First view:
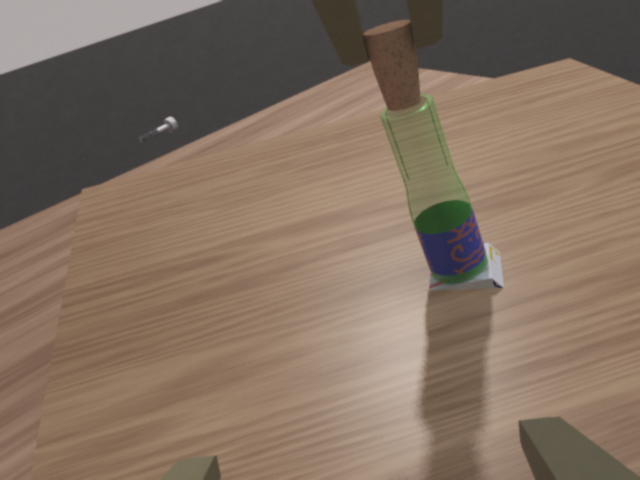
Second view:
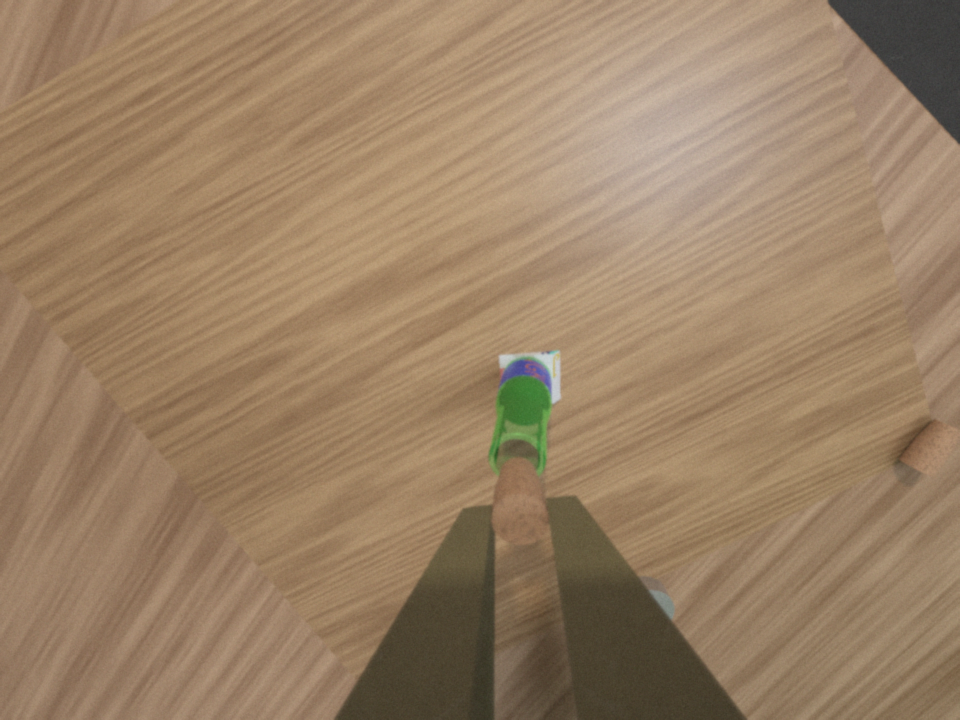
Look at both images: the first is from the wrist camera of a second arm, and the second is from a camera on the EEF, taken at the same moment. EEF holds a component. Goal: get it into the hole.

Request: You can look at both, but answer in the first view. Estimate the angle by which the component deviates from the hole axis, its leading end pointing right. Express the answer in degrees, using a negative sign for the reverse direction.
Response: -6
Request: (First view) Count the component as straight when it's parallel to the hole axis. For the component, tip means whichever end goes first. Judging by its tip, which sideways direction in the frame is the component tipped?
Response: Left
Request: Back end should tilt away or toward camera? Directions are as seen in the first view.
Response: toward
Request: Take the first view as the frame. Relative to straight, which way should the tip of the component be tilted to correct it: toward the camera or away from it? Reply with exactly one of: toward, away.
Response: away
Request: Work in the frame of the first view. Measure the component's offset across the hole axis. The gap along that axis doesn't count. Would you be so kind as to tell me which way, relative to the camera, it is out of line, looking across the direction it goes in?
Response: Toward the camera
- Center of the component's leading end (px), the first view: (404, 104)
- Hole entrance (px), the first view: (405, 106)
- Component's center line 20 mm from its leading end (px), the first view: (389, 41)
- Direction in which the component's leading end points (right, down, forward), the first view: [0.27, 0.86, 0.43]
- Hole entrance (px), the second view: (516, 459)
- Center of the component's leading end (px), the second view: (518, 473)
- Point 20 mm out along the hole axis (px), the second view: (512, 499)
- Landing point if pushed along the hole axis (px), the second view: (518, 470)
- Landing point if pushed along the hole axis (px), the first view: (405, 109)
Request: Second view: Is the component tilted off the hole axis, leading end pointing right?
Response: No
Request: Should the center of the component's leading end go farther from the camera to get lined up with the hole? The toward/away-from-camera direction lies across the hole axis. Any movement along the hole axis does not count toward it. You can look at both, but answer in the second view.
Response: No
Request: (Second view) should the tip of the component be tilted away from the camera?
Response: no
